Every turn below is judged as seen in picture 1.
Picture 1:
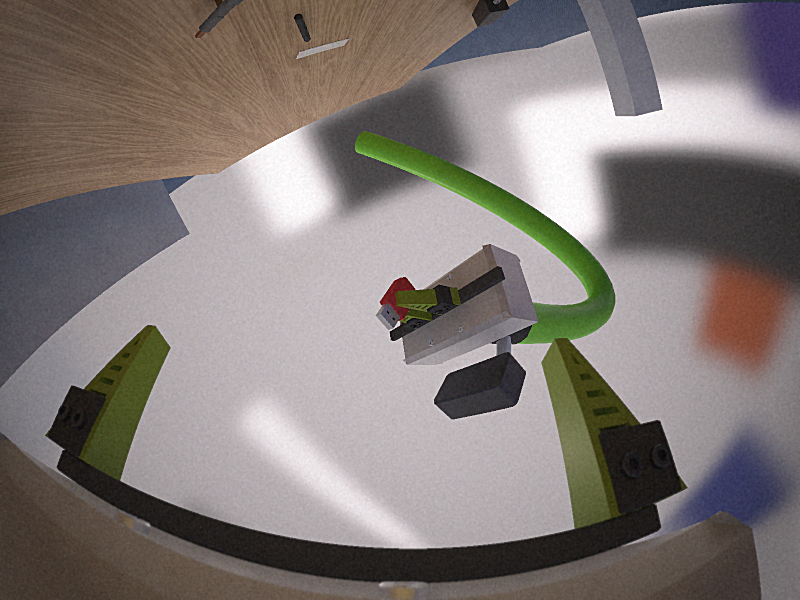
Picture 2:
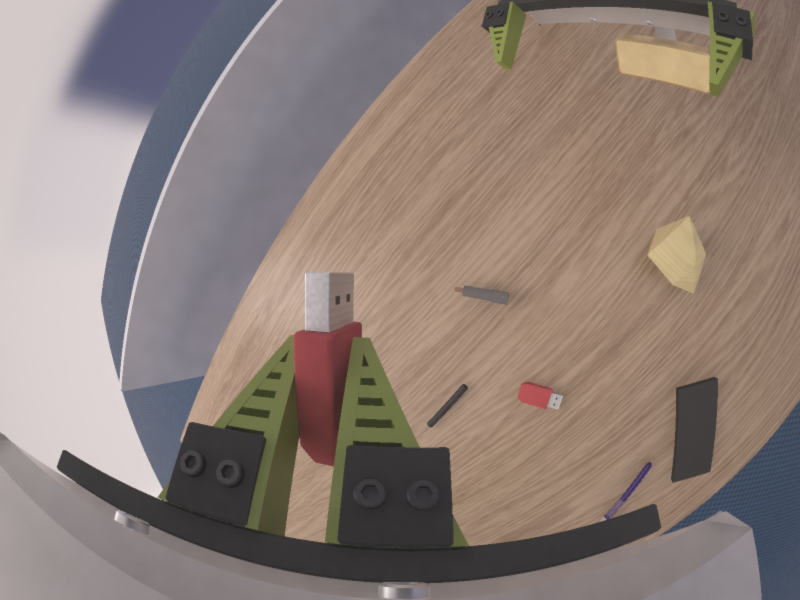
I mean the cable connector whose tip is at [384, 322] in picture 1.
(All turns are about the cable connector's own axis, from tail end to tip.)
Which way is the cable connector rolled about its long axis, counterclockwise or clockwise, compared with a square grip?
Clockwise
